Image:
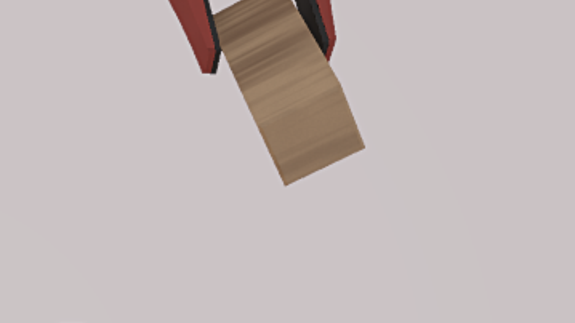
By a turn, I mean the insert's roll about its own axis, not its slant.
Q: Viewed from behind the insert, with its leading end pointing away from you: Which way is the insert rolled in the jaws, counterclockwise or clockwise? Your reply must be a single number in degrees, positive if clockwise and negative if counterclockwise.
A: +27.8
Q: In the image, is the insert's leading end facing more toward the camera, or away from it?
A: Toward
